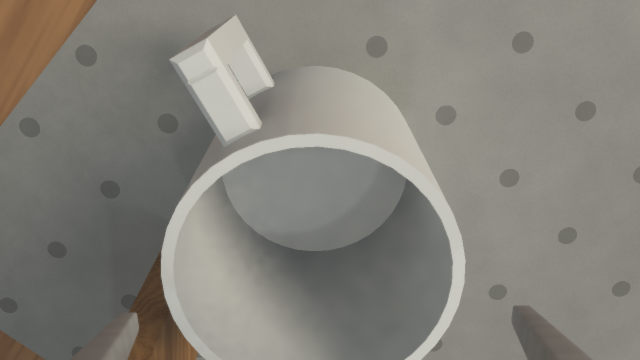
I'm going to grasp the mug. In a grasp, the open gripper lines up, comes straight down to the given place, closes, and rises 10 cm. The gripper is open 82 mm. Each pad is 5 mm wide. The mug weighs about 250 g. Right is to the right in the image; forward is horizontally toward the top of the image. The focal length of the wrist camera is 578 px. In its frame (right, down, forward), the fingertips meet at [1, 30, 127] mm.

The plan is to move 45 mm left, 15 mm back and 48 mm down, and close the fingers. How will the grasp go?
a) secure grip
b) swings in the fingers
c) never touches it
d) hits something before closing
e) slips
a

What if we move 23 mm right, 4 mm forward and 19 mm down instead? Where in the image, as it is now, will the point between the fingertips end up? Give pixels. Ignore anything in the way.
[415, 256]

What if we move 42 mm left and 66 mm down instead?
[193, 197]

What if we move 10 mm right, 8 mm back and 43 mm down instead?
[356, 252]
